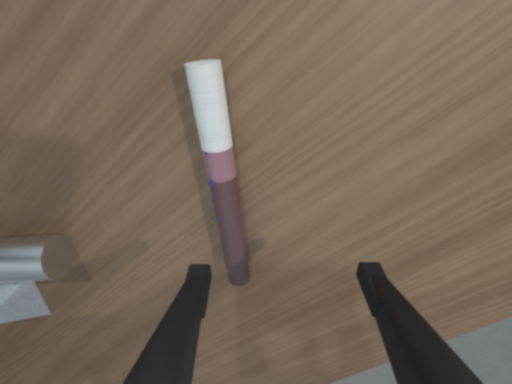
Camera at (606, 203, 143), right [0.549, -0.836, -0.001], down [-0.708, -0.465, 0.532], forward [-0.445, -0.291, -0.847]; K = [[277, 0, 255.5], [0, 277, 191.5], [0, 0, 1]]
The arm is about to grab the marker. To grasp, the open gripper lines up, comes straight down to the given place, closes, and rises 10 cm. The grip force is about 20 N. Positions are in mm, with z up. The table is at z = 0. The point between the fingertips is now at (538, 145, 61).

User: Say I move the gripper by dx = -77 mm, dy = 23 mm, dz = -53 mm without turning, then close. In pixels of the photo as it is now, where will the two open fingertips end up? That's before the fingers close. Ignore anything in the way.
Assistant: (138, 263) and (227, 262)

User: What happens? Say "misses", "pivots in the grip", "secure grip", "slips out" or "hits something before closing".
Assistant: hits something before closing
